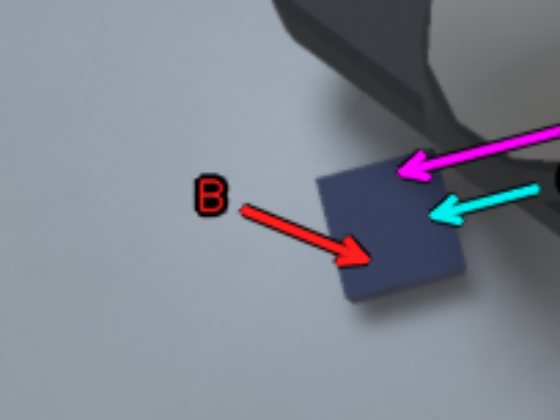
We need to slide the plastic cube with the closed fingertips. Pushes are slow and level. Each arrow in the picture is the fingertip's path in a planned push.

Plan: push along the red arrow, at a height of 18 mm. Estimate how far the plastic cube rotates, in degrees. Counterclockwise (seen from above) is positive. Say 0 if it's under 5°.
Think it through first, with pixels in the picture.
The push goes from (245, 210) to (364, 259).
In the picture, it goes mostly right.
The center of mass is at (392, 228).
The push's line passes below the center of mass.
Pushing right, below the center of mass, turns it counterclockwise.
Answer: 35
